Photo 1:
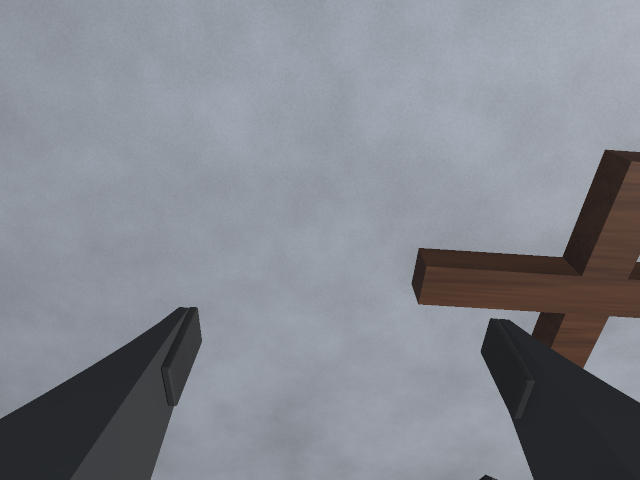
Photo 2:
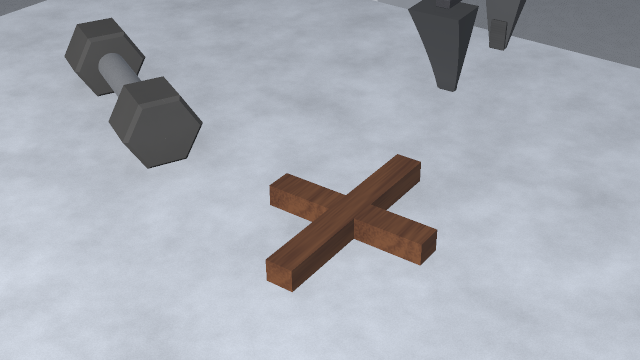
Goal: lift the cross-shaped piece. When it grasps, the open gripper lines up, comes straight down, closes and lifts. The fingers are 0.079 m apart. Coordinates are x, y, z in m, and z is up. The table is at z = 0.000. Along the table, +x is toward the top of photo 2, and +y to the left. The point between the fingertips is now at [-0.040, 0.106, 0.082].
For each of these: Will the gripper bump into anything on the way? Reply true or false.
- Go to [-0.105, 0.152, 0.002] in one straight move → true
